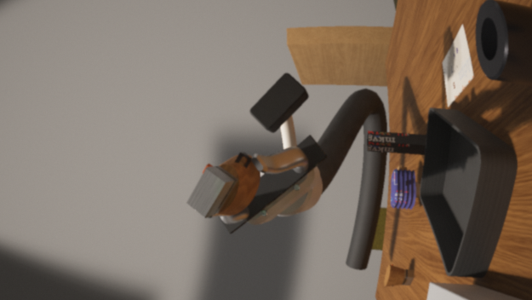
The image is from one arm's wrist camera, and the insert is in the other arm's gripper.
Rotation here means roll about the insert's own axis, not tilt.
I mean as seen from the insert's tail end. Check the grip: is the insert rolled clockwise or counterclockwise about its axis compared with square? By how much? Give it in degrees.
Clockwise, 18 degrees

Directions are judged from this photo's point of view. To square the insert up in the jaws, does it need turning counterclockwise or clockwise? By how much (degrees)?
Clockwise, 18 degrees
